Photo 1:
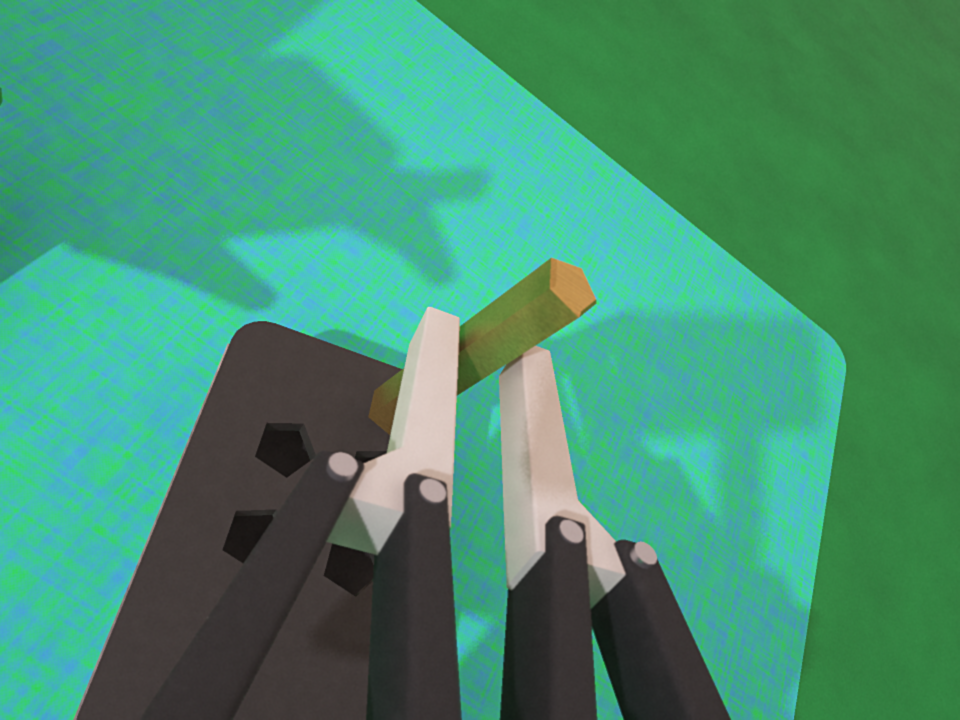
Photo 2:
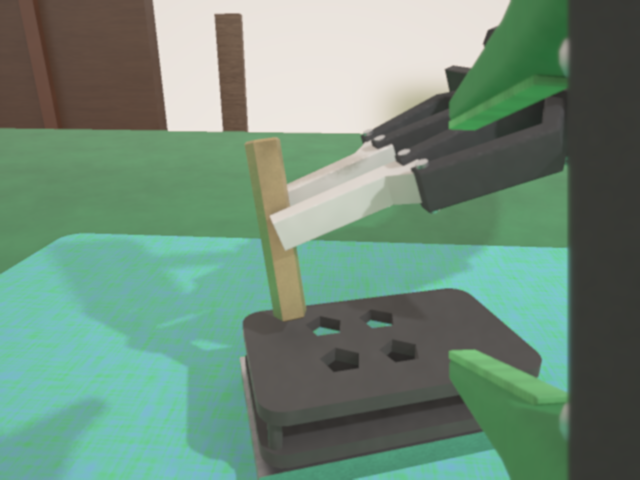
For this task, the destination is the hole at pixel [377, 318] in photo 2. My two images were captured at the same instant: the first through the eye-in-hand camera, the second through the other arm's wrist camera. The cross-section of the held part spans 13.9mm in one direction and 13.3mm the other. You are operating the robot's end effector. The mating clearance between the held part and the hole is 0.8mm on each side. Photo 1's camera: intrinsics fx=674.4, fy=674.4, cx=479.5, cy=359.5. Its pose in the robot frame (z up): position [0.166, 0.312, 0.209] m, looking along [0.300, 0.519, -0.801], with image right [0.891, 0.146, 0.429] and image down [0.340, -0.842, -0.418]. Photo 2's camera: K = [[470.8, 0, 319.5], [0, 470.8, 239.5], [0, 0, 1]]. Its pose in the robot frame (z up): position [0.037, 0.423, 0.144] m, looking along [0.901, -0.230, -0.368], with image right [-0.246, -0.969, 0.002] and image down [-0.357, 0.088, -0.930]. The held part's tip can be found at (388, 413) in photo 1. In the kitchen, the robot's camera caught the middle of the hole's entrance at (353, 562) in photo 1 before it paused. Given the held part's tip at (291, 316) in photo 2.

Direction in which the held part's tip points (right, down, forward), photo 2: [0.14, 0.97, 0.19]
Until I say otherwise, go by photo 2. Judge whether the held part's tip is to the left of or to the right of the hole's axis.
Left
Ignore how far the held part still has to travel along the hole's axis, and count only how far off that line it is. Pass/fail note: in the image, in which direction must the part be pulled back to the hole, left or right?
Right
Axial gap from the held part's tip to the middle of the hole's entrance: 0.008 m
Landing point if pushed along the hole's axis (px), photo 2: (291, 333)
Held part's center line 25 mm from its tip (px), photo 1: (440, 377)
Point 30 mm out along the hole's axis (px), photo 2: (380, 256)
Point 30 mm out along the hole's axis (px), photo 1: (391, 538)
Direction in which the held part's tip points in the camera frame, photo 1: [-0.62, 0.42, 0.67]
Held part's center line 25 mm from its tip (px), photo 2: (281, 258)
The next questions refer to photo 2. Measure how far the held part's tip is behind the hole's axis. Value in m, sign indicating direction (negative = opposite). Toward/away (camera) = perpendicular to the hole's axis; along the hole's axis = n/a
-0.014
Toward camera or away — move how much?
14 mm away from the camera.
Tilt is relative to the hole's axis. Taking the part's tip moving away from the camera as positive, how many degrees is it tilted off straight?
-10°
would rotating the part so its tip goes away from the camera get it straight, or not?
yes
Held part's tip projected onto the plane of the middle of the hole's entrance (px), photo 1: (378, 423)
